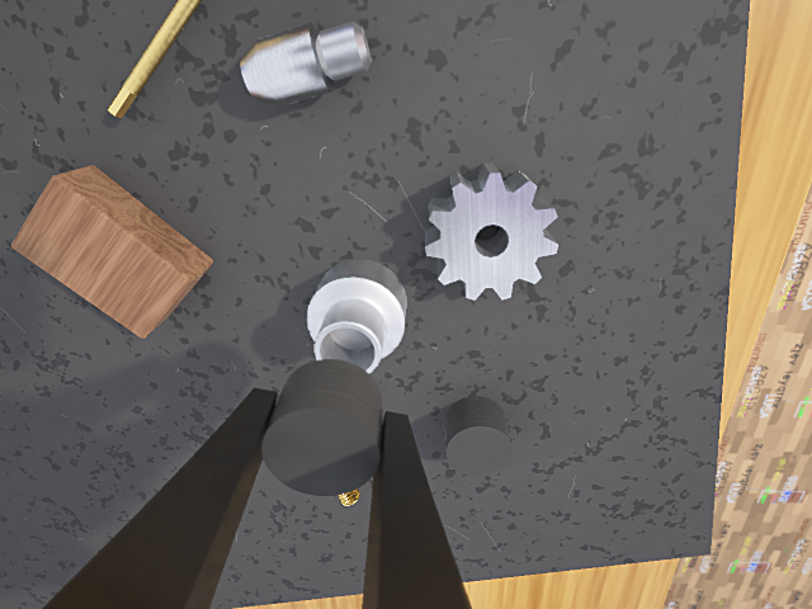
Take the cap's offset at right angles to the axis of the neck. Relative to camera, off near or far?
Near
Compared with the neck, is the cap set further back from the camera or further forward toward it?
Further forward
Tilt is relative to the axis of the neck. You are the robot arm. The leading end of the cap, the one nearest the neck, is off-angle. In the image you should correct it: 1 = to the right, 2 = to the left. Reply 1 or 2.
1
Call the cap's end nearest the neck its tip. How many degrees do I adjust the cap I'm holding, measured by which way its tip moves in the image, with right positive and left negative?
2°
